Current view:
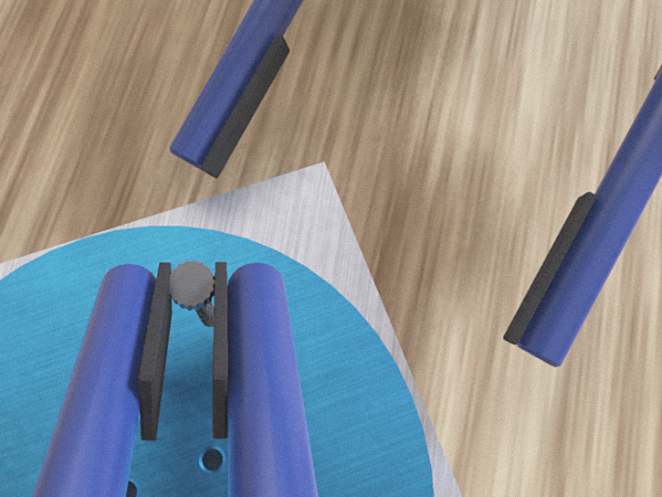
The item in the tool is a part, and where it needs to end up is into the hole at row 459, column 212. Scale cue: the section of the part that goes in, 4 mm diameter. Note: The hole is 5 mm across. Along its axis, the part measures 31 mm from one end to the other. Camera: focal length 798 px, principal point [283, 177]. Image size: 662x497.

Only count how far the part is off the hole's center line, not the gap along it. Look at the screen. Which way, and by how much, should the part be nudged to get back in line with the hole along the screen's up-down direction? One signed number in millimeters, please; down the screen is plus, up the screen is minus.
+30.7 mm
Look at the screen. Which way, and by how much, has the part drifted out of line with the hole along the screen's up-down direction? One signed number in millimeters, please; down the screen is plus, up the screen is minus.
-30.7 mm
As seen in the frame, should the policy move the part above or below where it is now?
Below
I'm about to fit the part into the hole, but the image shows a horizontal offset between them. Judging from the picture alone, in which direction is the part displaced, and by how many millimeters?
Left, 1.3 mm.
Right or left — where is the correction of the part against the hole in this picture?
Right
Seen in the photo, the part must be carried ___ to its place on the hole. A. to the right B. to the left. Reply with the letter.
A
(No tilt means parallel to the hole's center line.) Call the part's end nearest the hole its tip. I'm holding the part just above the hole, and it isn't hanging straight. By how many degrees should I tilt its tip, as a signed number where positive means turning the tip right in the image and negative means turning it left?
-6°
